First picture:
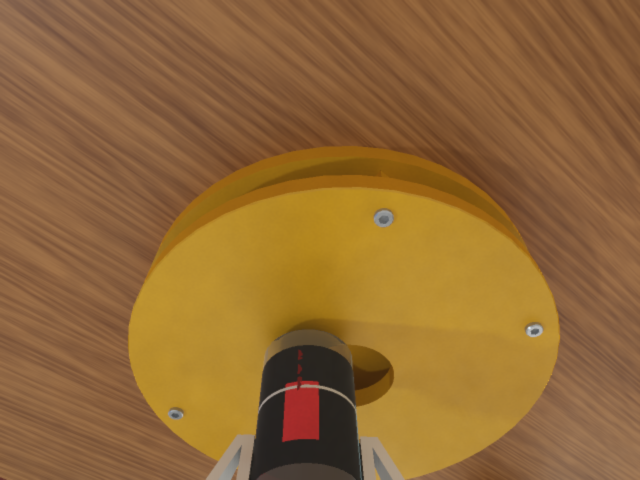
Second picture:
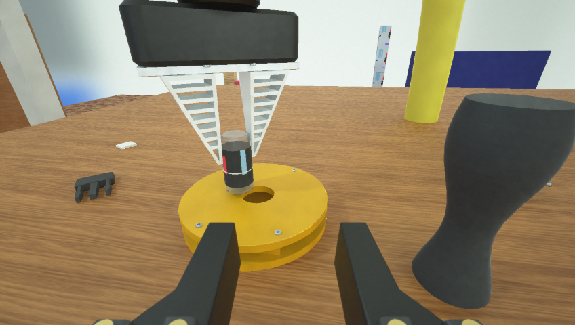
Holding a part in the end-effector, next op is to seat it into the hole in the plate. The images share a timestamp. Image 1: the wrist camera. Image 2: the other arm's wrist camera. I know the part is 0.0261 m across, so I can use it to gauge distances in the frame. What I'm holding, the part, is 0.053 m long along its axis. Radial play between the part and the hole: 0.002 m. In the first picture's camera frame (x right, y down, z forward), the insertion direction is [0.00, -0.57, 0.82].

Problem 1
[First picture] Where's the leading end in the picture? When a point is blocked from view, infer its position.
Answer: (308, 356)
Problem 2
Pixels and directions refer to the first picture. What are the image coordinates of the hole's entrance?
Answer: (347, 377)
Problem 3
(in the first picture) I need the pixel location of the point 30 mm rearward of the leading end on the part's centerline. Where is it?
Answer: (307, 446)
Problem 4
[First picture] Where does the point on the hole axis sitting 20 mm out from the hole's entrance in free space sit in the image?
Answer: (350, 432)
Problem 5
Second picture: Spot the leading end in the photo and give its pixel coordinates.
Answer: (240, 188)
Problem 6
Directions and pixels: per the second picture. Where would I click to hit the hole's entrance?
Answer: (258, 194)
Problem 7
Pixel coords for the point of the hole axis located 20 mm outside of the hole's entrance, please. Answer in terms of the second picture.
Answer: (256, 174)
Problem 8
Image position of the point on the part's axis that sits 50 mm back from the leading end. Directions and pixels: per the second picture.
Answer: (235, 137)
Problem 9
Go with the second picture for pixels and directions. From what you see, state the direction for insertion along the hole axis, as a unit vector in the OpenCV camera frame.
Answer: [0.01, 0.91, 0.42]
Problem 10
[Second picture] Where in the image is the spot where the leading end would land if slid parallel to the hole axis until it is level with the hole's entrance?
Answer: (240, 191)
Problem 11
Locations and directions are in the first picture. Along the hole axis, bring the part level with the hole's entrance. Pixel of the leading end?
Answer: (308, 348)
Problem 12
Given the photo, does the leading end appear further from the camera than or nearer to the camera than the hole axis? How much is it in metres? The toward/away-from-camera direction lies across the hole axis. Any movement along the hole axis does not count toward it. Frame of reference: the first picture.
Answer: Nearer, 0.0136 m
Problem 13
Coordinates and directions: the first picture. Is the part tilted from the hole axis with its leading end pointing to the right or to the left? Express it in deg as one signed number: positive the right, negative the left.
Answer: -1
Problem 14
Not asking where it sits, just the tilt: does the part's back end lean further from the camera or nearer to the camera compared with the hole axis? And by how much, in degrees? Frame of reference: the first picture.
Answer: 0°
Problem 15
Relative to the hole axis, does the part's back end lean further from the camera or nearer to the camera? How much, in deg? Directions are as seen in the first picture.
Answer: 0°
